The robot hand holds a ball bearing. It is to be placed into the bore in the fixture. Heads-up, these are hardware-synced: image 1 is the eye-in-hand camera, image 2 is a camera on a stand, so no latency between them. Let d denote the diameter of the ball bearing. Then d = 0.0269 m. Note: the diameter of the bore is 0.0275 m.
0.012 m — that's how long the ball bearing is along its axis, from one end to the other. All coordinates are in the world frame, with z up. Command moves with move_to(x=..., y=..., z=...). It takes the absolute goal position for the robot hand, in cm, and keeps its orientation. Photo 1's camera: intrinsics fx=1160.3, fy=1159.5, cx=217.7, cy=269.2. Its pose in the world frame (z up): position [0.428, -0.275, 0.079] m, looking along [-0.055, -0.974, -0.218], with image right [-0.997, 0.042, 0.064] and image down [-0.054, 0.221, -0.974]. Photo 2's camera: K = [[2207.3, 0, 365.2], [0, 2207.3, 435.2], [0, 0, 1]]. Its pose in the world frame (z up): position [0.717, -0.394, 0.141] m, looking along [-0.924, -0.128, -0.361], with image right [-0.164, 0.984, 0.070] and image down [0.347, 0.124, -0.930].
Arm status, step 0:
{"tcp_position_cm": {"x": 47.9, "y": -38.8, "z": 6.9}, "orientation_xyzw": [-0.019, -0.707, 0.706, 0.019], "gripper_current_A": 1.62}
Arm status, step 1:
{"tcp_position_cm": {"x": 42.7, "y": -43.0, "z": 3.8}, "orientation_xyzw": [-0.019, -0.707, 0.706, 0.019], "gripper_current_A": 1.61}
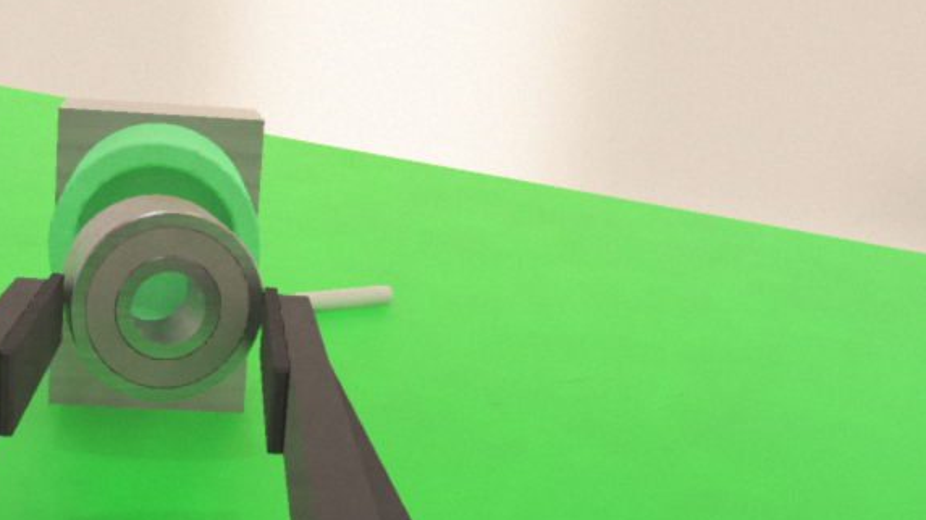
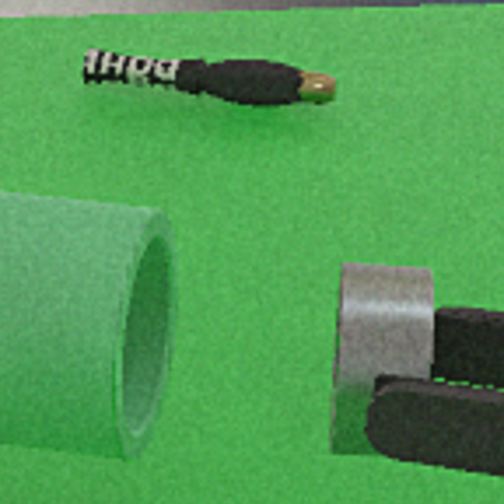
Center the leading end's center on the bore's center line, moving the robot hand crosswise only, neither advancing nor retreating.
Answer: move_to(x=42.7, y=-43.0, z=3.8)
